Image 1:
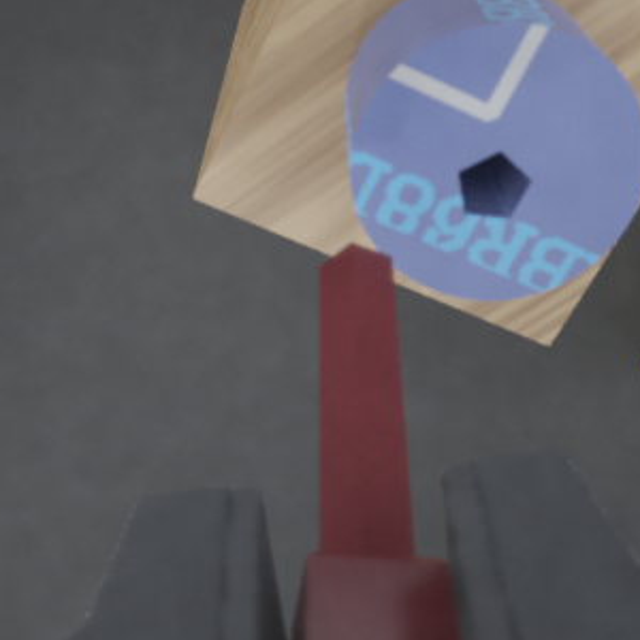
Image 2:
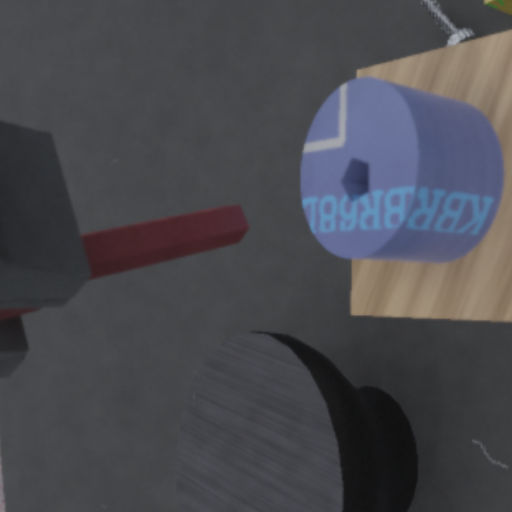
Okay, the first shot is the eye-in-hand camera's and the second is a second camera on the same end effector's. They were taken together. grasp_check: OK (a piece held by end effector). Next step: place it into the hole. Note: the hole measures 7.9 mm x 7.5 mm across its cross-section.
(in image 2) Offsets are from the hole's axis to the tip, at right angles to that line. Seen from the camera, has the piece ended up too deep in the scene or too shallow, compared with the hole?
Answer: Too deep

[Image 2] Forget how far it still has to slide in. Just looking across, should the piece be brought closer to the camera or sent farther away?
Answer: closer

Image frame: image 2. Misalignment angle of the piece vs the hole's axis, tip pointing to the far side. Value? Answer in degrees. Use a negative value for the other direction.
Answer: 9

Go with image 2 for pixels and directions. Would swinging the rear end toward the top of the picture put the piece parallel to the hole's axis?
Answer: Yes

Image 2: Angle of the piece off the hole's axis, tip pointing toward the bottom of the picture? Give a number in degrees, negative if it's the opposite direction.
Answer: -14

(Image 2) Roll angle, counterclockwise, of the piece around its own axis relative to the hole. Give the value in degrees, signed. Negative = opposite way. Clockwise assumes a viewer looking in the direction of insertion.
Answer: 18

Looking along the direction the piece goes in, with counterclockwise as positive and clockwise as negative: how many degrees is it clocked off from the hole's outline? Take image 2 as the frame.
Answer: 18°

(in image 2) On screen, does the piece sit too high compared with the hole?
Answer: No

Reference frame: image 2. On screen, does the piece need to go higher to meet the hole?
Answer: Yes
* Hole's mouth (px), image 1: (493, 187)
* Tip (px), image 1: (357, 270)
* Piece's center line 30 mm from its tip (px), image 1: (369, 568)
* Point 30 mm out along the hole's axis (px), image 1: (552, 338)
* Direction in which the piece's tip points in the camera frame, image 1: [-0.02, -0.64, 0.77]
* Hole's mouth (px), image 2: (356, 179)
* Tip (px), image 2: (235, 222)
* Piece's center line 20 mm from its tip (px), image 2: (124, 246)
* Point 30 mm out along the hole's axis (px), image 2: (191, 155)
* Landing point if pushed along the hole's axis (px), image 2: (309, 228)
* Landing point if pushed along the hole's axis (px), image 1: (352, 203)
